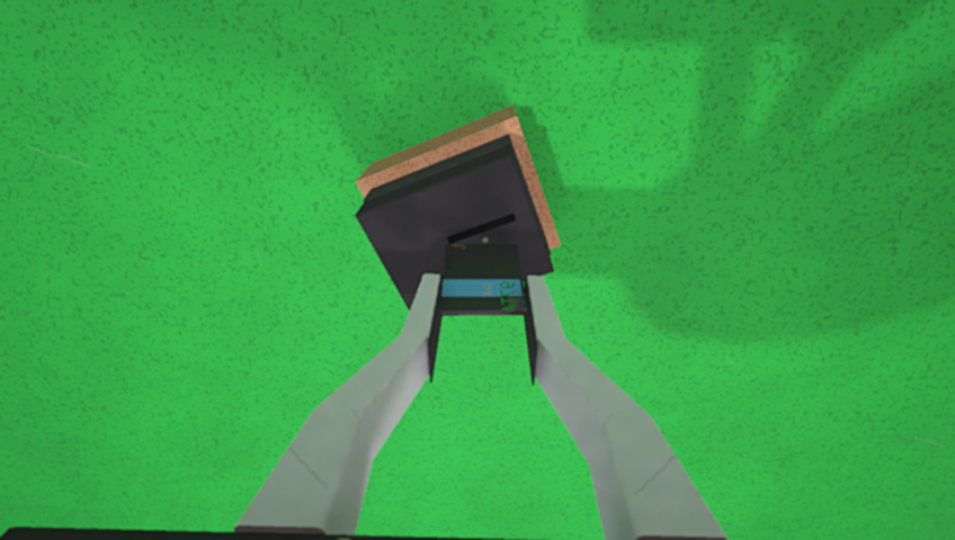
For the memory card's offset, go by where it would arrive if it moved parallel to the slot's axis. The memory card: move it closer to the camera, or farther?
Closer
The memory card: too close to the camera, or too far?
Too far
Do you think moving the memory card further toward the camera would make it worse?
No
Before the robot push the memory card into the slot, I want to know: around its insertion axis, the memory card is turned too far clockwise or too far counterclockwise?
Too far clockwise
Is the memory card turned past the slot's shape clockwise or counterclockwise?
clockwise
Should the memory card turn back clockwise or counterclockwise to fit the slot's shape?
counterclockwise
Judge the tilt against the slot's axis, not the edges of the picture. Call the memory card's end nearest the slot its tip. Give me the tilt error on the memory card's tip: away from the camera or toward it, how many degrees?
Toward the camera, 10°
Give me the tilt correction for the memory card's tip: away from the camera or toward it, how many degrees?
Away from the camera, 10°
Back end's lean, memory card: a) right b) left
a
